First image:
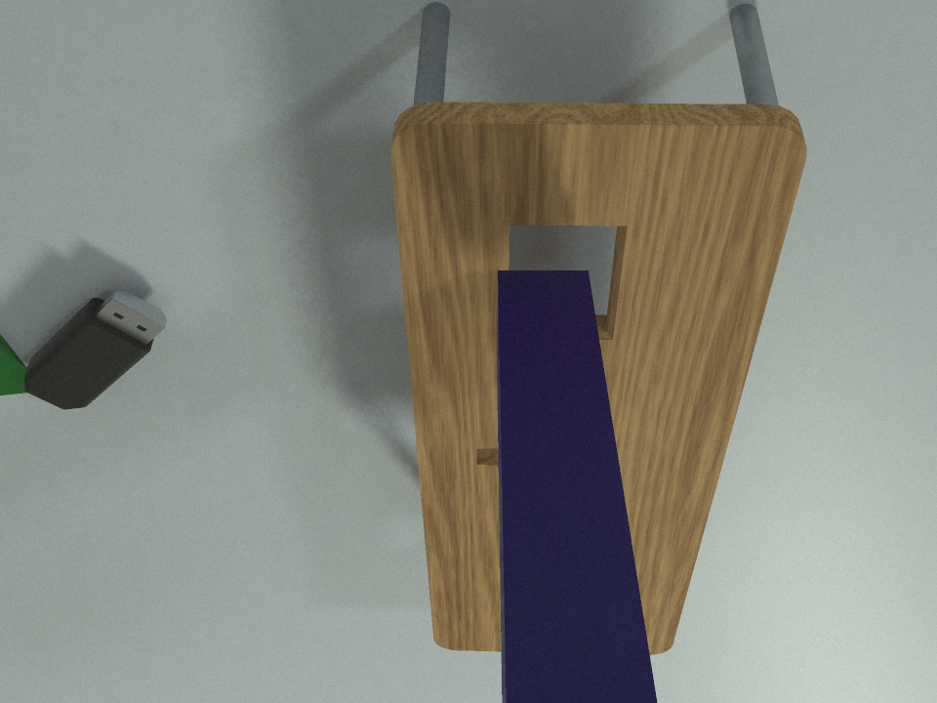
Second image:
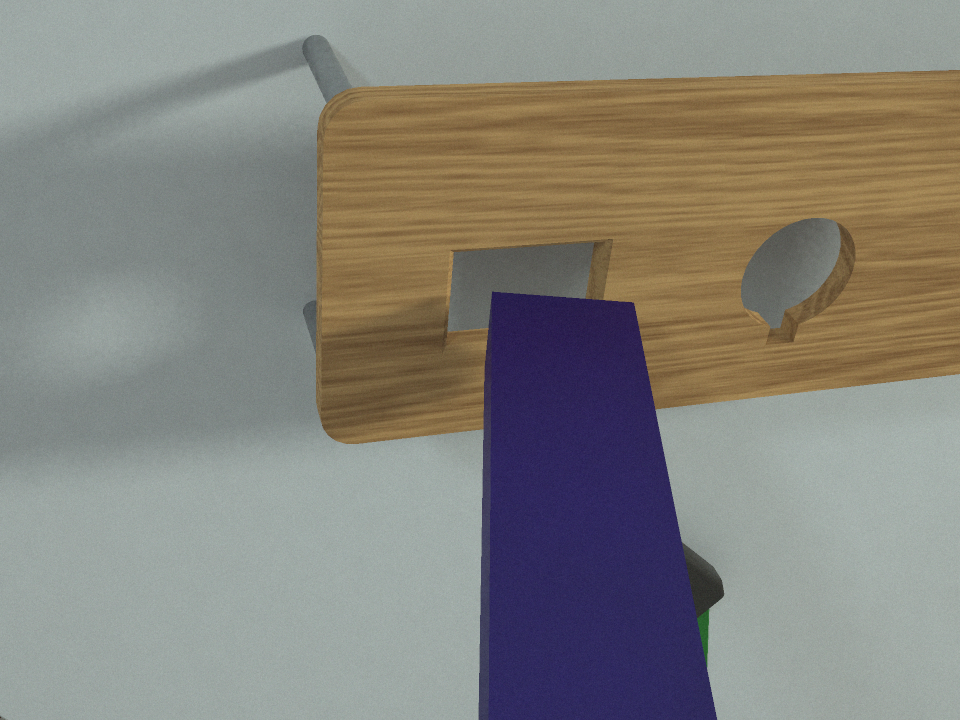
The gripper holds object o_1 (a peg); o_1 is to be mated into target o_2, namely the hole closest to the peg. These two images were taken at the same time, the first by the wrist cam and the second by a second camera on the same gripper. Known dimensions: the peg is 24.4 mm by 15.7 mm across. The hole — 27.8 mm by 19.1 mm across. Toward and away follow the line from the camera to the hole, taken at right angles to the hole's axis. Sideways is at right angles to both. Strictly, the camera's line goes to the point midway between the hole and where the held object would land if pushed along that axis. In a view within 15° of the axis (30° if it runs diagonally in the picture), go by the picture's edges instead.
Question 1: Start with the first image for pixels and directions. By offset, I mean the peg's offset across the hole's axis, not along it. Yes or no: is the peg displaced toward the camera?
No
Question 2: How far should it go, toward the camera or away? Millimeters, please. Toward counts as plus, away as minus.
+3 mm
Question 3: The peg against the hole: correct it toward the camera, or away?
toward the camera
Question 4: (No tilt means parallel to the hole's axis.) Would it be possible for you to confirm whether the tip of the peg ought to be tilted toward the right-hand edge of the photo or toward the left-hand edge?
It ought to be tilted toward the right-hand edge.
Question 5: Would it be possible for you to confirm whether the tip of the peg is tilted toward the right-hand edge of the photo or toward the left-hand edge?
It is tilted toward the left-hand edge.
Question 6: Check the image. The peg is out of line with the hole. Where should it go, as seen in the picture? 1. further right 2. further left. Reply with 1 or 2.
1
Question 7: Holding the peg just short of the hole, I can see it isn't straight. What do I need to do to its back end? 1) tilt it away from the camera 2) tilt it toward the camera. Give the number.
1
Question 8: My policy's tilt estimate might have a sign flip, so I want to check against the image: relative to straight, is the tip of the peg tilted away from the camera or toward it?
The tip is tilted away from the camera.
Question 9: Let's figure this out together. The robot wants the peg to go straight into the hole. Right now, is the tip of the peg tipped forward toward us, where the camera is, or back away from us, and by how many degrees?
Back away from us, 17.3 degrees.
